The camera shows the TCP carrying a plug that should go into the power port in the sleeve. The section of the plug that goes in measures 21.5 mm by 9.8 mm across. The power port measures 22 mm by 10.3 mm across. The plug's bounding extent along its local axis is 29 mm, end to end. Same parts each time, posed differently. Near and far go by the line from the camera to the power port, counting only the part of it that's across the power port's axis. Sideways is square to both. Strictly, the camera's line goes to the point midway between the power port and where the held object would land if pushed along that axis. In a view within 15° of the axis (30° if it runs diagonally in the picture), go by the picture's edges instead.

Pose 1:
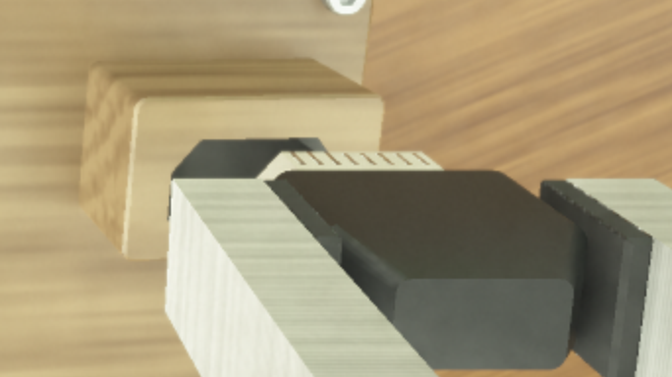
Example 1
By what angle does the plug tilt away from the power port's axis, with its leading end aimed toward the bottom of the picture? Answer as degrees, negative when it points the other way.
-5
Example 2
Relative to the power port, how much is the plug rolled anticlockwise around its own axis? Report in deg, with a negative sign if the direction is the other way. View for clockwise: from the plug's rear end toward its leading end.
2
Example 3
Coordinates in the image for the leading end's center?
[346, 194]
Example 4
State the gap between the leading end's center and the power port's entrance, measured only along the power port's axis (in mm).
19.0

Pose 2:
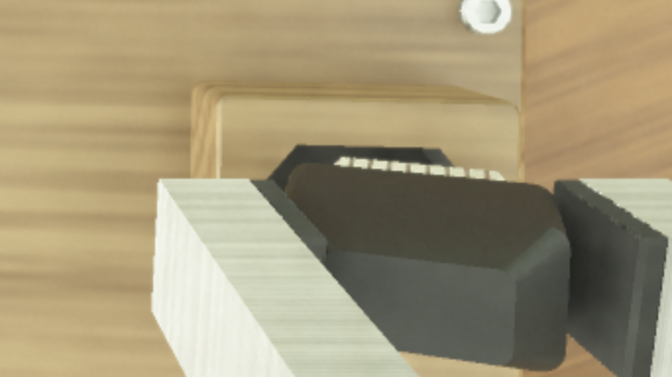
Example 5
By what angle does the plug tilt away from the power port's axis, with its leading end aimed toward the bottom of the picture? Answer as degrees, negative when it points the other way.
-15
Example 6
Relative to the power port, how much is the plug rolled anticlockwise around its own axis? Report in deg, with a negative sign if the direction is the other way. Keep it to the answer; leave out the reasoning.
0
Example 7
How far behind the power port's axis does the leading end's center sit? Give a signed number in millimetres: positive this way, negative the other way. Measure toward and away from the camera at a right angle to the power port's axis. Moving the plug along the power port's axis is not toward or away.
3.2
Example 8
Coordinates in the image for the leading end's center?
[416, 208]
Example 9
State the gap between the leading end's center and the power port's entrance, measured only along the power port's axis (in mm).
5.3

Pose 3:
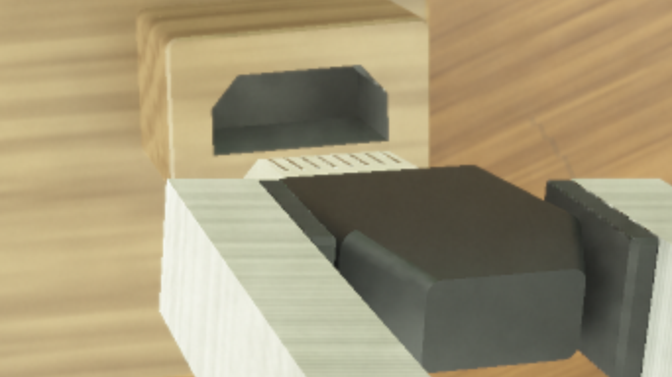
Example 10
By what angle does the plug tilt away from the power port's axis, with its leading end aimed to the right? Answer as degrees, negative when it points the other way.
-10
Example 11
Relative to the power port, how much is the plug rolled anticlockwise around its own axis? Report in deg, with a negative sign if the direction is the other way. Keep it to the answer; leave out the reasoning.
-5
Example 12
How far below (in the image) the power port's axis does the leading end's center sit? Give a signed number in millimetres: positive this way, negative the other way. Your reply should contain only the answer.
2.1
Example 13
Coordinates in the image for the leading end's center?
[319, 197]
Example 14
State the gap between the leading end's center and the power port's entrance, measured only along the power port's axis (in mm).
23.3

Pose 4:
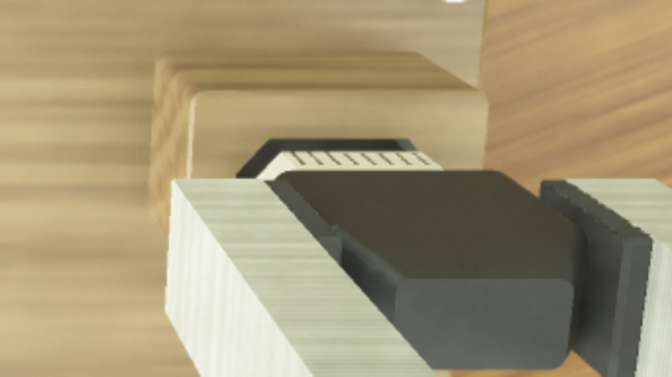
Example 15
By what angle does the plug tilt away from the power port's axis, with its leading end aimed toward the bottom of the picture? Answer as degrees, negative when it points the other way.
0
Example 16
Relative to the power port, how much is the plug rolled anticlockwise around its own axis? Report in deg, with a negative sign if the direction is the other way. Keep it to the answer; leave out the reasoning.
0
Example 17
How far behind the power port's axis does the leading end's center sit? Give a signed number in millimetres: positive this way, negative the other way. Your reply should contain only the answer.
0.0
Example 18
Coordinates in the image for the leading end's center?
[346, 194]
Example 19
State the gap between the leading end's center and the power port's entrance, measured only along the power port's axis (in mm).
3.2

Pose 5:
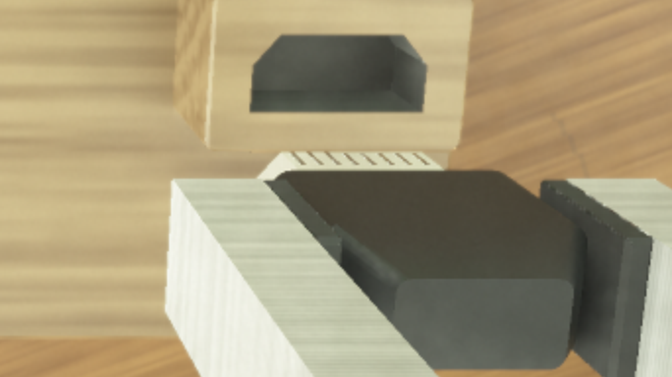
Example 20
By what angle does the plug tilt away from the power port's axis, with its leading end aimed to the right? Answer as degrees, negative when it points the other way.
0
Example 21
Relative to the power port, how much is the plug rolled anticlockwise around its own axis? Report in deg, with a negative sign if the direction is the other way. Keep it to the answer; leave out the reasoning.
0
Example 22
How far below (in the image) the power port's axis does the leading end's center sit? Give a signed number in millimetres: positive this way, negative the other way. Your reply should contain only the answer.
5.8
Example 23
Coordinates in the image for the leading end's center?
[346, 194]
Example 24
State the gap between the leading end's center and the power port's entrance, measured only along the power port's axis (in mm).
25.2

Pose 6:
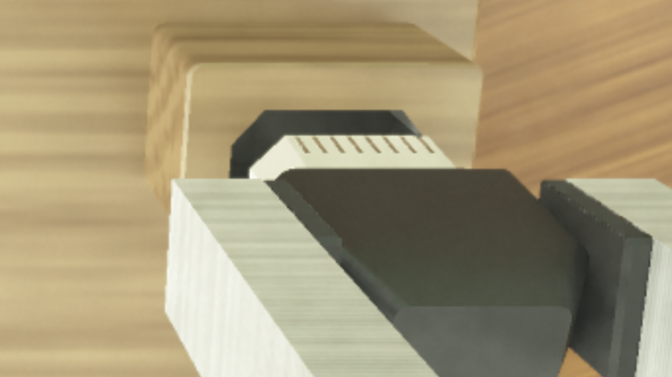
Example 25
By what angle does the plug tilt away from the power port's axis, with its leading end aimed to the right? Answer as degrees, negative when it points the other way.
5
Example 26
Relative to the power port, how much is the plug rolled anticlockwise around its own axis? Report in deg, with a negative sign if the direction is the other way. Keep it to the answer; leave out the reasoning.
0
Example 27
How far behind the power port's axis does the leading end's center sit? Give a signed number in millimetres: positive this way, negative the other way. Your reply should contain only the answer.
0.2
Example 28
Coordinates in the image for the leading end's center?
[349, 175]
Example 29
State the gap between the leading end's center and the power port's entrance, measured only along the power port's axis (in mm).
5.3

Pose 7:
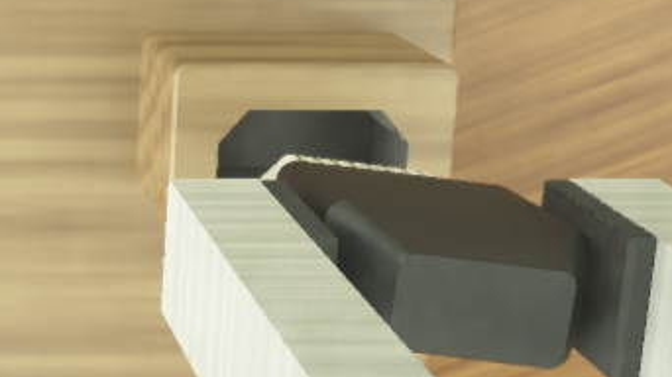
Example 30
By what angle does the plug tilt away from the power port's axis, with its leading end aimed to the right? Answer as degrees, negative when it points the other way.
0
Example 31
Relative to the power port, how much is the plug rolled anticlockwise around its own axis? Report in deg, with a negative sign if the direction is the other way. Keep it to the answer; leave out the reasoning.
-7
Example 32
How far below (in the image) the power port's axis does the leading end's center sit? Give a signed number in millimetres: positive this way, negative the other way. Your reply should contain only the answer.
2.3
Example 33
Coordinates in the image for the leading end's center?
[348, 206]
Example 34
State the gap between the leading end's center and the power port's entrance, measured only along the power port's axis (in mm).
10.9

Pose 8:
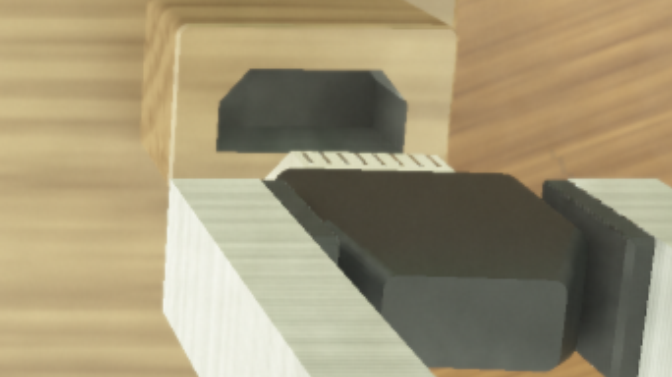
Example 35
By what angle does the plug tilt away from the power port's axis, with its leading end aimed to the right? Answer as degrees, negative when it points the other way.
3
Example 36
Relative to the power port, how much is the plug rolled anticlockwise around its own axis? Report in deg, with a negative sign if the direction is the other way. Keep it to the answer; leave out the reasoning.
0
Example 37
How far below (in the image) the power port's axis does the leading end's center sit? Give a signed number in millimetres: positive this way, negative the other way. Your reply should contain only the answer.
4.7
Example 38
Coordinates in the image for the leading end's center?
[359, 195]
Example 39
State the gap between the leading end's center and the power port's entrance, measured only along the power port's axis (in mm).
14.0
